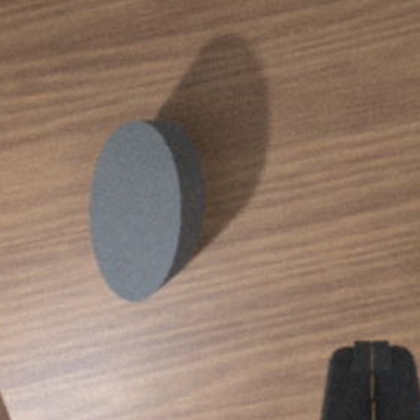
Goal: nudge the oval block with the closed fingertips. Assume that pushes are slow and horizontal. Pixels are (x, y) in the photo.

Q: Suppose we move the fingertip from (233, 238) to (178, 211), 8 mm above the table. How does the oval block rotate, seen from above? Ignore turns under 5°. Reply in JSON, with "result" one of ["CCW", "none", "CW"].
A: {"result": "none"}
